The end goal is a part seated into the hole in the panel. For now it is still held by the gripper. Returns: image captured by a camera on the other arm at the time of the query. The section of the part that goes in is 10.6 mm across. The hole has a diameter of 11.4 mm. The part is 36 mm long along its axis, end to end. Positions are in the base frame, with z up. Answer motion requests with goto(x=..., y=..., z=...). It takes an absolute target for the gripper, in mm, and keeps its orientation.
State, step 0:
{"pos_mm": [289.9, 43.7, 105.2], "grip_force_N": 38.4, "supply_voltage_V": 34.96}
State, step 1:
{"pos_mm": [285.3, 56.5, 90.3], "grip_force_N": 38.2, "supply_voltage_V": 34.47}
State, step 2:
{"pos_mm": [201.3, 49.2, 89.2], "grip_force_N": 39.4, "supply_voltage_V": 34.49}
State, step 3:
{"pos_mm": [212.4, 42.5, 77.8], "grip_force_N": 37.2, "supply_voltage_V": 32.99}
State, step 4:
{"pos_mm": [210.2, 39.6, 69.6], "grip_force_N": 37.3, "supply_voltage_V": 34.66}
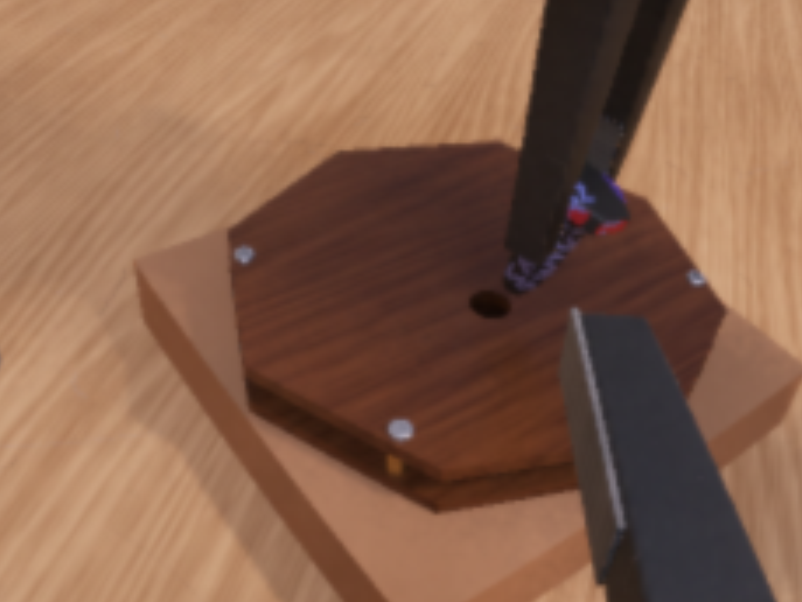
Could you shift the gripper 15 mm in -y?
goto(x=210.2, y=24.6, z=69.6)
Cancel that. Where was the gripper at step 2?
[201.3, 49.2, 89.2]
